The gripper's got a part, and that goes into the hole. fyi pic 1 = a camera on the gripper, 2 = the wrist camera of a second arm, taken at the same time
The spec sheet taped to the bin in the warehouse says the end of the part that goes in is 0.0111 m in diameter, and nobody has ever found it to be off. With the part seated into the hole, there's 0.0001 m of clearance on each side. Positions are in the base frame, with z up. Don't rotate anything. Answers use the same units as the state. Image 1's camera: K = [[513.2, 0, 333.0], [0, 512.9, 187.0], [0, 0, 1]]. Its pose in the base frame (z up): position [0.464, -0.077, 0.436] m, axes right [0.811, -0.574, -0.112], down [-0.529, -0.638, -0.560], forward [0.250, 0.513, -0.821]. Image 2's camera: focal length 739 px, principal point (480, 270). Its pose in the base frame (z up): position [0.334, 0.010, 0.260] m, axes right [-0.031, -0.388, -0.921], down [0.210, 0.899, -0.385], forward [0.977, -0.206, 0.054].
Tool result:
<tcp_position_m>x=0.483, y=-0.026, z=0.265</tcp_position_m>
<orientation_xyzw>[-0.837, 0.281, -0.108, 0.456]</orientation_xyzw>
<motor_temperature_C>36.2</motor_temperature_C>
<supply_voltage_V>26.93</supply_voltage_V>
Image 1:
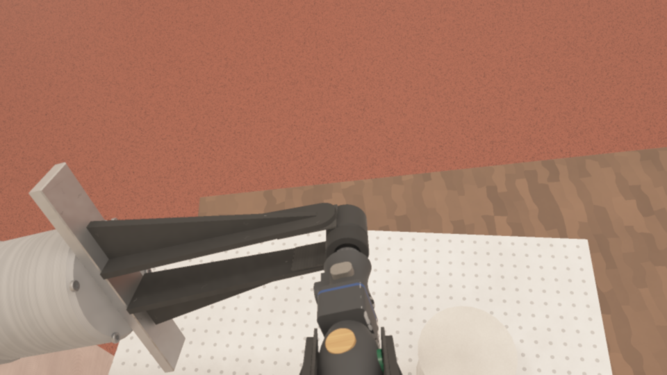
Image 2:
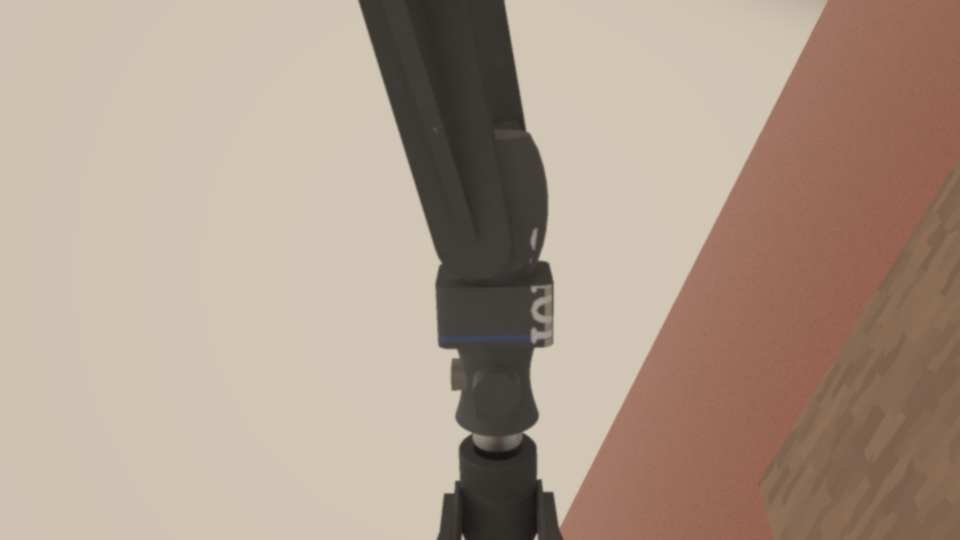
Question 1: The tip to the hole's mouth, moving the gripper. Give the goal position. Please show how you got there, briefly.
Now at x=0.483, y=-0.026, z=0.265
Move by x=0.001, y=0.001, z=-0.001
x: 0.483 + 0.001 = 0.484
y: -0.026 + 0.001 = -0.025
z: 0.265 - 0.001 = 0.264
So: x=0.484, y=-0.025, z=0.264
